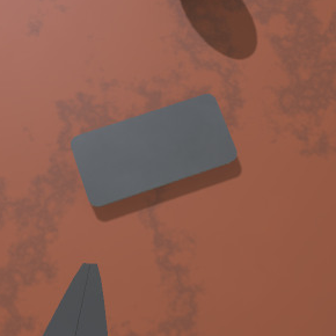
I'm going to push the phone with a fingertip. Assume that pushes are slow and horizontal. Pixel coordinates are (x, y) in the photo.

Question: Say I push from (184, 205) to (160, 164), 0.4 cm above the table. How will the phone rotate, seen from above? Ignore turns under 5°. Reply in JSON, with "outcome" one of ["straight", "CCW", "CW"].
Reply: {"outcome": "straight"}

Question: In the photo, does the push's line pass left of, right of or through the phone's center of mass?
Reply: Through it

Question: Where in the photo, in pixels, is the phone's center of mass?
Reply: (153, 149)
